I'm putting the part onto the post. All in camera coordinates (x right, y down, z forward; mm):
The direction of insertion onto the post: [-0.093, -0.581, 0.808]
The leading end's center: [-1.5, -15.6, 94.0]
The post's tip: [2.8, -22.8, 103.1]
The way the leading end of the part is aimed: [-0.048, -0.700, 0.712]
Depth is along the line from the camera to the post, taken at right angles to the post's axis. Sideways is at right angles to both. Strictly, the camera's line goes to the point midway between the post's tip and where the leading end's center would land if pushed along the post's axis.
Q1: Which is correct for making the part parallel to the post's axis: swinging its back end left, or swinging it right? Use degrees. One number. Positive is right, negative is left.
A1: 4

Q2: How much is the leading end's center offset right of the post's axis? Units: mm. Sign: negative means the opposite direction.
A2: -5

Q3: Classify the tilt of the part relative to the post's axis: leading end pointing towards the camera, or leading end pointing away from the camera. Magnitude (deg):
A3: towards, 8°
